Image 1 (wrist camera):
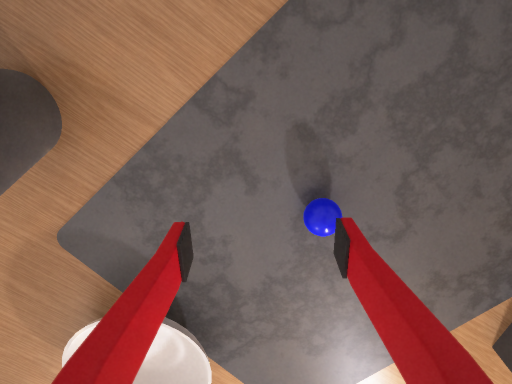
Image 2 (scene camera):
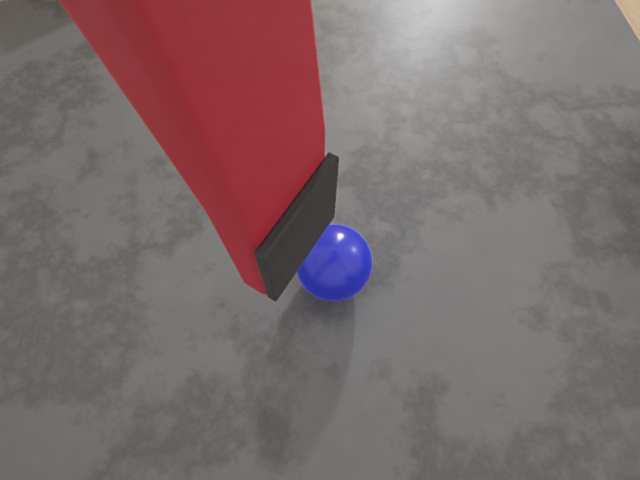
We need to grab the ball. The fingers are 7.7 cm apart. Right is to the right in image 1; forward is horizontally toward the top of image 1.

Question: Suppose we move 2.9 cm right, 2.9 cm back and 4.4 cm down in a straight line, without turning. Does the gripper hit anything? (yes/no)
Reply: no
